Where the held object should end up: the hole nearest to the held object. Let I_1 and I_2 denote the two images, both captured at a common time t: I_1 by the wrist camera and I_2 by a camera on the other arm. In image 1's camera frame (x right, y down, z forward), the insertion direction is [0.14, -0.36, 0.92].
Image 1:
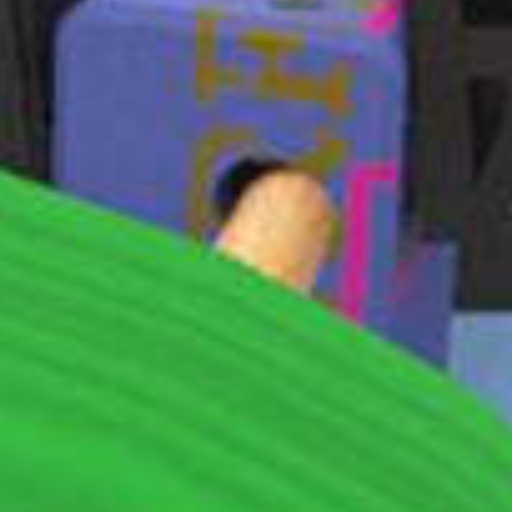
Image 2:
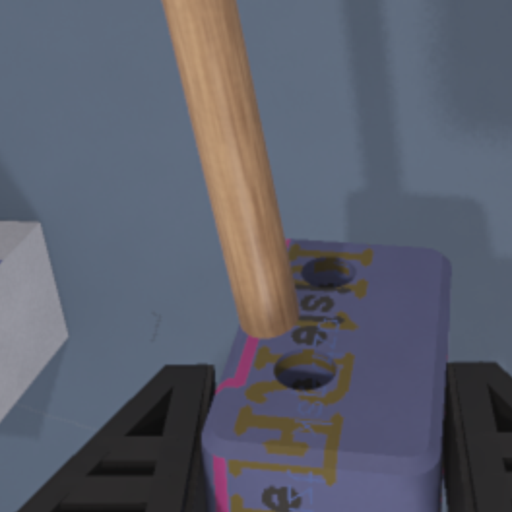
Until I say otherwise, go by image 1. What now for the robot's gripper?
Tilt the held object's rear end 7.0° left and 7.0° toward the bottom of the picture, pivoting on its tip. Shift the held object 4 mm left and 2 mm toward the bottom of the picture. Then guide it straight in.
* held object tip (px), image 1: (286, 220)
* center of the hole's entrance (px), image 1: (262, 205)
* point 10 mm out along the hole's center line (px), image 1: (230, 249)
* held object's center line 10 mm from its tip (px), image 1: (272, 249)
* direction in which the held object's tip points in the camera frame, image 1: [0.02, -0.25, 0.97]
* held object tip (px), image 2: (269, 316)
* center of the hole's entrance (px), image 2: (305, 369)
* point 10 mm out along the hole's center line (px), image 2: (303, 293)
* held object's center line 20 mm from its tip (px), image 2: (236, 164)
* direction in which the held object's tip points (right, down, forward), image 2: [0.14, 0.87, 0.47]
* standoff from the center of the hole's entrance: 8 mm
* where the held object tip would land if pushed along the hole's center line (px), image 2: (272, 377)
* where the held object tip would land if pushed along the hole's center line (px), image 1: (310, 185)
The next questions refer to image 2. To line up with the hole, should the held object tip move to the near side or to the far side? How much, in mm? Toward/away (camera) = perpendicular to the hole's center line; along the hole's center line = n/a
1 mm to the far side
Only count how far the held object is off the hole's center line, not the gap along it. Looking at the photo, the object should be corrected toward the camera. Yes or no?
No
